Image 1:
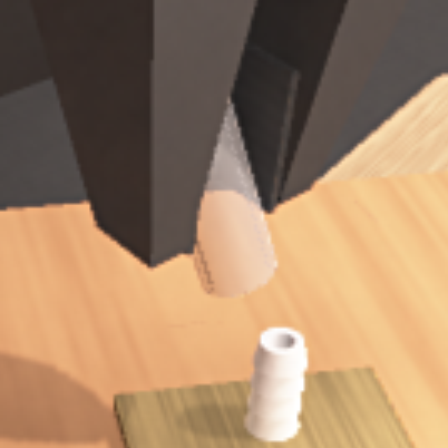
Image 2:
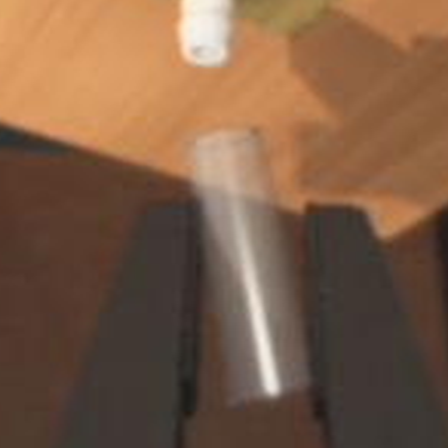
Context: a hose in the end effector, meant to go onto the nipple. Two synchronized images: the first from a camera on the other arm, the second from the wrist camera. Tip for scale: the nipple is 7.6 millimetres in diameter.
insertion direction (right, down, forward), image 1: [-0.01, 0.70, 0.71]
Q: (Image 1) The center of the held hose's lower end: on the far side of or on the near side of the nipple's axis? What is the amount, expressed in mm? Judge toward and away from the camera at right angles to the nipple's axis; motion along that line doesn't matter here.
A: 2.3 mm to the far side
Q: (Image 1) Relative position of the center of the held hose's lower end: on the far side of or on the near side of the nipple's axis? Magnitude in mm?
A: 2.3 mm to the far side
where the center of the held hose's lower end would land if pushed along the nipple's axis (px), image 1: (234, 326)
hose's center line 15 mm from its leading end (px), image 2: (248, 265)
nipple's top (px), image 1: (282, 340)
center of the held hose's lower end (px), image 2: (223, 137)
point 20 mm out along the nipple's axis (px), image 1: (298, 209)
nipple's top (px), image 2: (204, 52)
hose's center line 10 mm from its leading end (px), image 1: (219, 210)
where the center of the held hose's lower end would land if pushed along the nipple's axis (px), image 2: (225, 78)
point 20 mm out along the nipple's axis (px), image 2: (195, 205)
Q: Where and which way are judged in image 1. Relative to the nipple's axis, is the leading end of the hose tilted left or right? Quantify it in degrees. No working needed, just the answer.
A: 19° right
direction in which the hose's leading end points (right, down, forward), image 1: [0.31, 0.68, 0.67]
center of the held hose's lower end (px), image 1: (239, 274)
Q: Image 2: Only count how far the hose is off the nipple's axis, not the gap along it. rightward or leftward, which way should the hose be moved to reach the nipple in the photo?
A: leftward
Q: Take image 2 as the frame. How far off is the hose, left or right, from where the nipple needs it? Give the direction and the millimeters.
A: 3.1 mm right
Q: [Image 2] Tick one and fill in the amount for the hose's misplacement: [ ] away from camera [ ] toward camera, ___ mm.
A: Away from camera, 6.3 mm
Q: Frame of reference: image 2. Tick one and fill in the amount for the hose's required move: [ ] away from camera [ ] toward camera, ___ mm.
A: Toward camera, 6.3 mm
